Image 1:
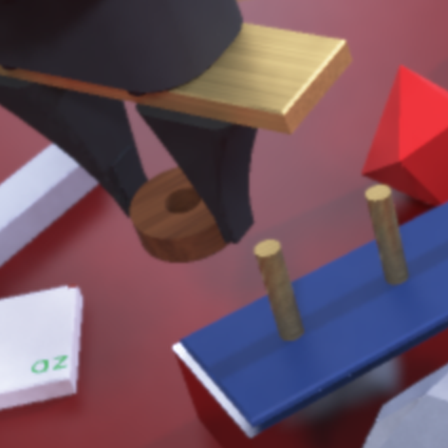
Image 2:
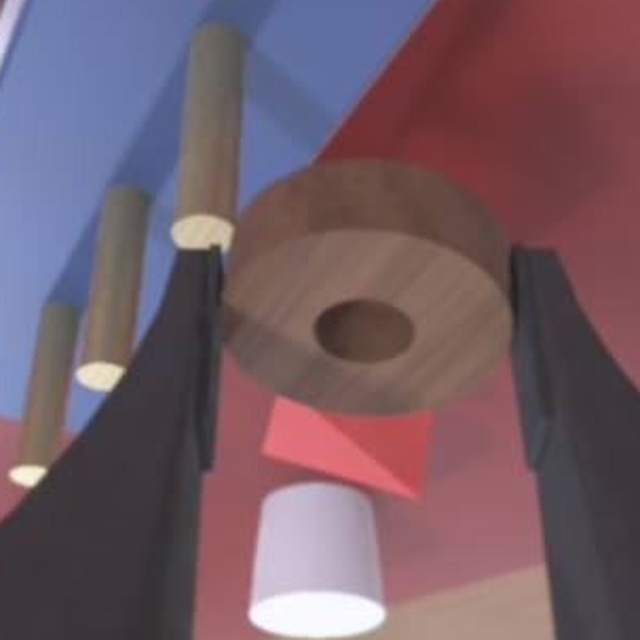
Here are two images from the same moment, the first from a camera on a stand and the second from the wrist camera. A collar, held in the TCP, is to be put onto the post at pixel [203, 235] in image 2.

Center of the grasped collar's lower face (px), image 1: (192,225)
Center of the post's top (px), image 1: (267,248)
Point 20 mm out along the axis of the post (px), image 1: (247,179)
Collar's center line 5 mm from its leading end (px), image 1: (186,210)
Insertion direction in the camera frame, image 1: [0.11, 0.78, 0.62]
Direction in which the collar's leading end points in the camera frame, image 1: [0.10, 0.69, 0.72]
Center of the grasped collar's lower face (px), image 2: (367,259)
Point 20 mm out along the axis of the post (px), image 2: (189,419)
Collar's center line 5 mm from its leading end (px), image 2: (365,302)
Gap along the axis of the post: 7.1 mm
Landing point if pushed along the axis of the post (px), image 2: (365,197)
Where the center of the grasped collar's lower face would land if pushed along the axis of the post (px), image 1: (200,249)

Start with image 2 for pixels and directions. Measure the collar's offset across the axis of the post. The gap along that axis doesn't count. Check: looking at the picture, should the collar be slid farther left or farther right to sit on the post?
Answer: Farther left

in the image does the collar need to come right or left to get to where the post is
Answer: left

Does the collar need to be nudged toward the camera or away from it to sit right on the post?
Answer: Away from it

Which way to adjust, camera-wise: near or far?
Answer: Far.

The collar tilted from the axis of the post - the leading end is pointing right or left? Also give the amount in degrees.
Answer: Right, 4.1 deg

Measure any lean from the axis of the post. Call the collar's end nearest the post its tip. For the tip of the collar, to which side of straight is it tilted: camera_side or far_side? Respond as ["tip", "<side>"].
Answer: ["tip", "far_side"]

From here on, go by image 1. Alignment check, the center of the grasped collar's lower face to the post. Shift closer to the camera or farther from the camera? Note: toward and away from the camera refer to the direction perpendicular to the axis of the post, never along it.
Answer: Closer

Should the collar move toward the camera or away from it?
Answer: toward
